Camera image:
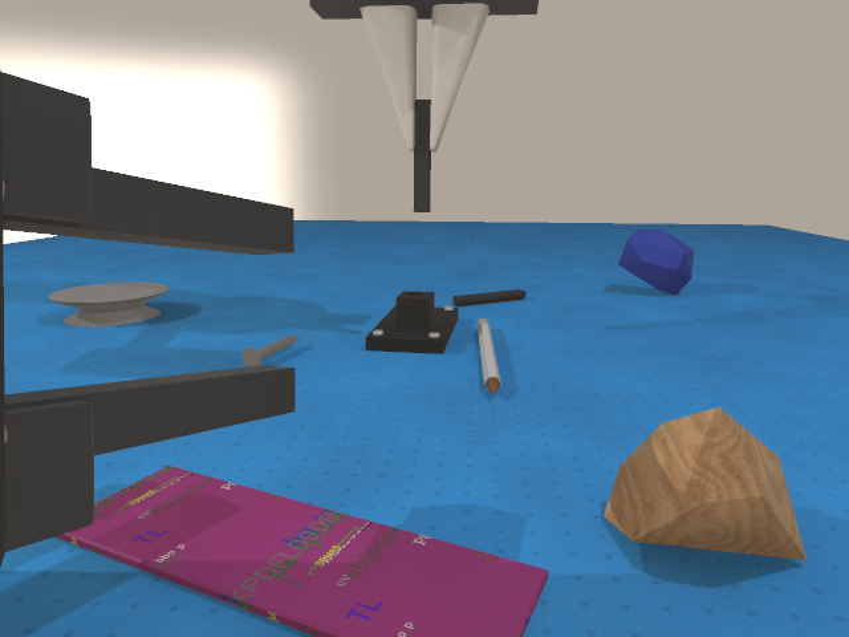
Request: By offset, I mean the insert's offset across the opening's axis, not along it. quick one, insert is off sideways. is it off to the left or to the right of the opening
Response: to the right
